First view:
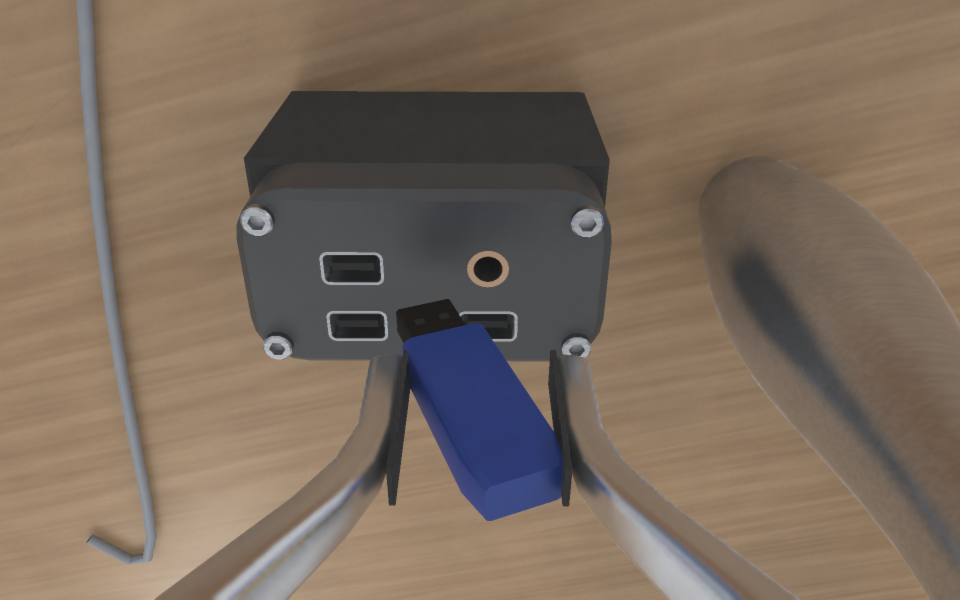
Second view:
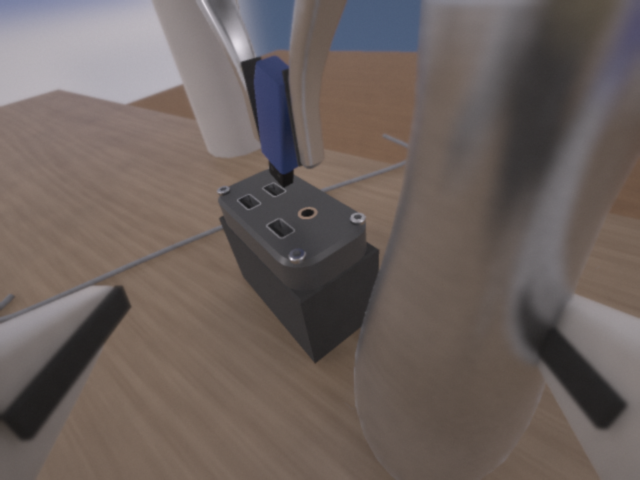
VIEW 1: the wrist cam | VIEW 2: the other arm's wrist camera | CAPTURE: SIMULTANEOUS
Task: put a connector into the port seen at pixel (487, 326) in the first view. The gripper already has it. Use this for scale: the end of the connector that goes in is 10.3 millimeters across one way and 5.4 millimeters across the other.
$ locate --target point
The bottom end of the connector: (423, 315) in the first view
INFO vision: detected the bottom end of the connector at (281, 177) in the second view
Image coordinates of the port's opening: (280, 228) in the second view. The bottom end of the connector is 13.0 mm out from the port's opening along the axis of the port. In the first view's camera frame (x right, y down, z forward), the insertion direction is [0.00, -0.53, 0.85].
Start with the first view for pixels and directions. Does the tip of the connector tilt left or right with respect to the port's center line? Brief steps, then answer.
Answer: Tip at (423, 315)
30 mm back along its center line: (485, 423)
If it were straight, that would be at (410, 424)
The difference has a component of 74.9 px right
At about 6.6 px/mm, that's 74.9 / 6.6 = 11.3 mm
Its tail end leans asin(11.3 / 30) = 22° that way, so its tip points left
Final answer: left
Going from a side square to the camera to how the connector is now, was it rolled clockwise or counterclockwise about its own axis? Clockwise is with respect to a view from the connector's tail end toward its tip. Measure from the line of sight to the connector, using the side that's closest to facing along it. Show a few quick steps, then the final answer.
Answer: Across its tip, its midline runs from (396, 321) to (449, 309)
Square to the camera, that would run from (398, 329) to (447, 301)
So it's rolled about 22° clockwise
Final answer: clockwise
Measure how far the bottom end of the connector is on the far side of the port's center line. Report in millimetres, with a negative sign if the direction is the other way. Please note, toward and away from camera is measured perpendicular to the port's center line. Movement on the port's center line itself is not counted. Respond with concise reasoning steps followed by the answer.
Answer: The first view: tip at (423, 315), port at (487, 326)
The second view: tip at (281, 177), port at (280, 228)
Let g be the gap along the axis, d the offset away from the first view's camera, and s the offset to the right in the first view
s ≈ -12.5 mm
In the first view it looks -2.2 mm out along the axis: 0.56 g + 0.83 d + 0.06 s = -2.2
In the second view it looks 19.7 mm out along the axis: 0.79 g - 0.22 d - 0.57 s = 19.7
Solving: g = 13.0 mm, d = -10.5 mm
Final answer: -10.5
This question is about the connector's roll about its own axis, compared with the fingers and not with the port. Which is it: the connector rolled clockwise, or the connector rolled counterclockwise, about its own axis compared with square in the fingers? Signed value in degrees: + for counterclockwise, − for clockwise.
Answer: -1
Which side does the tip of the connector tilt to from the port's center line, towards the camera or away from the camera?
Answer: towards
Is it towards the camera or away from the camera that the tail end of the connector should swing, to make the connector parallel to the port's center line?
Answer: towards
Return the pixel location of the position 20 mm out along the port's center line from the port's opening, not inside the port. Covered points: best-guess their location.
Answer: (488, 387)
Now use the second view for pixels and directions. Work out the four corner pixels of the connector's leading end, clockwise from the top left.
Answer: (268, 172), (279, 166), (294, 182), (283, 188)
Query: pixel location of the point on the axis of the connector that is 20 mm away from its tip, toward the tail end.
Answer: (280, 139)
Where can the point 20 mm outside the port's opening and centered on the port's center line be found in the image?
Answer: (269, 184)
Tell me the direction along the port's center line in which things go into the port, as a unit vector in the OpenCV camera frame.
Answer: [0.12, 0.74, 0.67]
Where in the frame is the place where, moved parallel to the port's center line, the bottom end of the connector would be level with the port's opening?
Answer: (287, 204)
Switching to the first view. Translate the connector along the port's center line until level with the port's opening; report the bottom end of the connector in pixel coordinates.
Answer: (427, 279)
